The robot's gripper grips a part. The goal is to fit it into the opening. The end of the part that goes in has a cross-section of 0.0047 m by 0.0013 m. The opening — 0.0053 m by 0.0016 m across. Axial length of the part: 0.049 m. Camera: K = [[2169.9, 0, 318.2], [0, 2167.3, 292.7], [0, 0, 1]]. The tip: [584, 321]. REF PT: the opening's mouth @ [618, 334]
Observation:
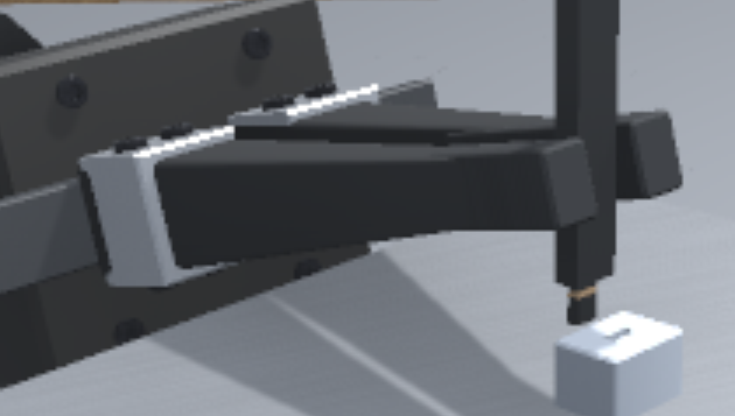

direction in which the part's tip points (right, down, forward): [0.03, 0.93, 0.36]
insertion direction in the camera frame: [0.05, 0.93, 0.35]
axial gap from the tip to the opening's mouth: 0.8 mm
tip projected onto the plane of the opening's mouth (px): [584, 327]
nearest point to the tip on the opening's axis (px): [618, 328]

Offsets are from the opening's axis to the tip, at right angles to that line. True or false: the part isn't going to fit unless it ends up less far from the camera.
True

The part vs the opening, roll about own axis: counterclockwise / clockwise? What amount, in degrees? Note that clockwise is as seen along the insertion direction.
Unclear from this view: probably between 24° clockwise and 19° counterclockwise. A closer look or another angle would help.

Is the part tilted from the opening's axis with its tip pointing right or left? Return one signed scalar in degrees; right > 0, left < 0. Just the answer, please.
-1
